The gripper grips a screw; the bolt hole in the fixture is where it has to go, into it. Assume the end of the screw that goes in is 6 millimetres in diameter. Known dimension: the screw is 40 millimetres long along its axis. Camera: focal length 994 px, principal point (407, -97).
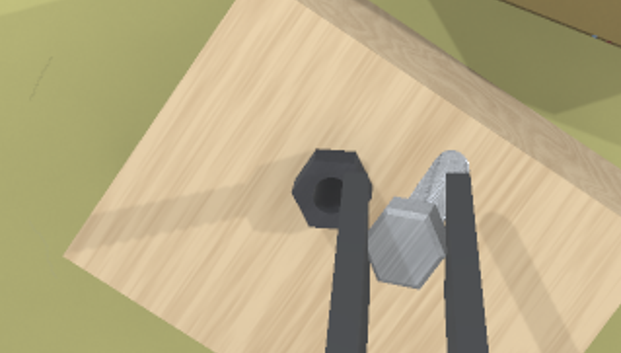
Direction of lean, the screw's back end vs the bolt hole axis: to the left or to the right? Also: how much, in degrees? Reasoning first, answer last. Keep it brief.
Tip at (452, 167)
30 mm back along its center line: (417, 224)
If it were straight, that would be at (462, 254)
The difference has a component of 45.5 px to the left
At about 7.48 px/mm, that's 45.5 / 7.48 = 6.1 mm
Its back end leans asin(6.1 / 30) = 12° that way, so its tip points to the right
So: 12° left

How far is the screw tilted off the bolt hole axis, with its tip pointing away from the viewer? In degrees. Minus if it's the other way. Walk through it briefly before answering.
Tip at (452, 167)
30 mm back along its center line: (417, 224)
If it were straight, that would be at (462, 254)
The difference has a component of 26.0 px toward the viewer
At about 7.12 px/mm, that's 26.0 / 7.12 = 3.7 mm
Its back end leans asin(3.7 / 30) = 7° that way, so its tip points away from the viewer
So: 7

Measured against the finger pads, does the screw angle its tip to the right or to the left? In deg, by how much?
11° right

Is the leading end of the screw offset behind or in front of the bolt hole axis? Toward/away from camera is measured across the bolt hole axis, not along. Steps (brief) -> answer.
Tip at (452, 167), bolt hole at (331, 195)
Gap along the axis ≈ 2.9 mm
Pushed straight in, it lands at (451, 160)
Its miss has a component of 39.6 px toward the viewer
Scale that way ≈ 5.75 px/mm
Offset = 39.6 / 5.75 = 6.9 mm
So: In front

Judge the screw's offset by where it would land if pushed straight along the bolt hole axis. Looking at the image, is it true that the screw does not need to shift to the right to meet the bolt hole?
Yes

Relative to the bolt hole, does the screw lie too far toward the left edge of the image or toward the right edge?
It lies too far toward the right edge.

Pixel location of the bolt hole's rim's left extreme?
(312, 194)

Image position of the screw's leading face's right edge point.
(469, 169)

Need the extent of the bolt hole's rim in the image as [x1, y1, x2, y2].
[312, 177, 350, 213]

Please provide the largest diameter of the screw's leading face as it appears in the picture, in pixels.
36

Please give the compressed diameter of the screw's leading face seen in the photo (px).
34

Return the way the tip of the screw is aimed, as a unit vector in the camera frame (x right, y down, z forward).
[0.20, 0.01, 0.98]

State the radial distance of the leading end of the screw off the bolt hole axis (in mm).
20.9
